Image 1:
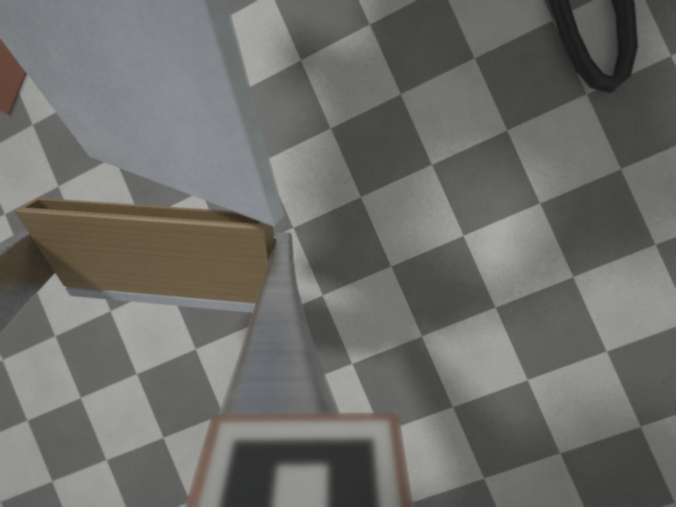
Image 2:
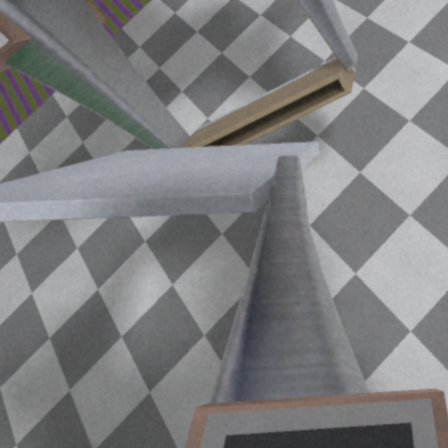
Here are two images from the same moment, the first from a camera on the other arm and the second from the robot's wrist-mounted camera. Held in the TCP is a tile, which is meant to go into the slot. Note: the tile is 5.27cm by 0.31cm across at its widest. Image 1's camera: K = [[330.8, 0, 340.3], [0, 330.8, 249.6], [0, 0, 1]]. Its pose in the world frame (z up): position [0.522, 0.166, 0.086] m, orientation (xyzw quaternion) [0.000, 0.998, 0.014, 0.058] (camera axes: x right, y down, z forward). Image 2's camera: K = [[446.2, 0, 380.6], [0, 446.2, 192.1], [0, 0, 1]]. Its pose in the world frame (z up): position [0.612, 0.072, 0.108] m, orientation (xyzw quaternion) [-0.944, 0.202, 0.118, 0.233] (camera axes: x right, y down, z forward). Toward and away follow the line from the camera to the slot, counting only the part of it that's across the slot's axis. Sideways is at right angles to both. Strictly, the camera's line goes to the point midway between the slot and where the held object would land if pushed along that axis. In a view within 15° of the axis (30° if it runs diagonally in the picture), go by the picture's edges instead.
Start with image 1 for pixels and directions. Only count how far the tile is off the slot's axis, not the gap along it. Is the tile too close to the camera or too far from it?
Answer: Too close

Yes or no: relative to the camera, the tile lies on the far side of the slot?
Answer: No

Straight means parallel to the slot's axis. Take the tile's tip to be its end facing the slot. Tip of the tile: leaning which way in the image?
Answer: Right

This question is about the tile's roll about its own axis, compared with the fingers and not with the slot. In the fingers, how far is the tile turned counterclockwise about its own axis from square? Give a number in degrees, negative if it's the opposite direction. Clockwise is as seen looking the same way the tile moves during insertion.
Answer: 0.8

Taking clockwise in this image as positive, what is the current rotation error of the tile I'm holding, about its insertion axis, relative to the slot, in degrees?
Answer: +22.7°

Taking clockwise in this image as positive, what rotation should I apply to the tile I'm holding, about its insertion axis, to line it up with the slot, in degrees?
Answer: -22.7°

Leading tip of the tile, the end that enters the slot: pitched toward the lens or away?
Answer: Away

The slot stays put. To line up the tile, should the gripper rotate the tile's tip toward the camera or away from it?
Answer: Rotate the tip 9.6° toward the camera.
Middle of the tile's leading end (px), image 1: [175, 183]
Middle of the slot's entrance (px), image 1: [143, 211]
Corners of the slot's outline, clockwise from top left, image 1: [24, 207], [38, 199], [263, 215], [258, 224]
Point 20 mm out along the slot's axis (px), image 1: [106, 116]
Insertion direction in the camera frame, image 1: [-0.02, 0.80, 0.60]
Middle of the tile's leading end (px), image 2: [222, 151]
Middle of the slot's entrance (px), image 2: [257, 126]
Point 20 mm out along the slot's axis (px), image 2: [237, 155]
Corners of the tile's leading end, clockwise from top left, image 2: [126, 150], [318, 141], [319, 153], [128, 161]
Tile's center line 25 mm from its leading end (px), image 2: [176, 170]
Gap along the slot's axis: 7.2 mm
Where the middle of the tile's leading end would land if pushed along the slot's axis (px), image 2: [229, 141]
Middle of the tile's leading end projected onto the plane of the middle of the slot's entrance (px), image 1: [184, 213]

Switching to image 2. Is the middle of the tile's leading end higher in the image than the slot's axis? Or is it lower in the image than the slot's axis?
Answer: Lower

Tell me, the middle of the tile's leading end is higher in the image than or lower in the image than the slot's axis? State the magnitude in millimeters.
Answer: 4.4 mm lower

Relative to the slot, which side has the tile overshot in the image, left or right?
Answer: Left

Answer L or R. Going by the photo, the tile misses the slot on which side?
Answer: L
